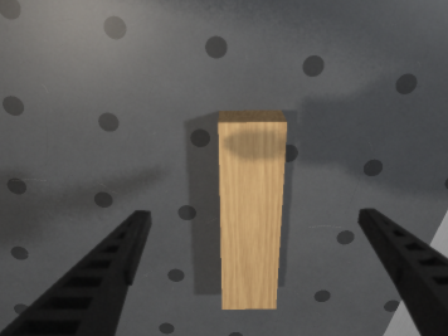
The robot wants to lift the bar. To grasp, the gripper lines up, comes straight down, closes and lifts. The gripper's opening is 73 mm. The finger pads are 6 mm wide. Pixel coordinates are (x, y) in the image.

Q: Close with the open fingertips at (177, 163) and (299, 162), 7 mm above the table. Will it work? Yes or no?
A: Yes
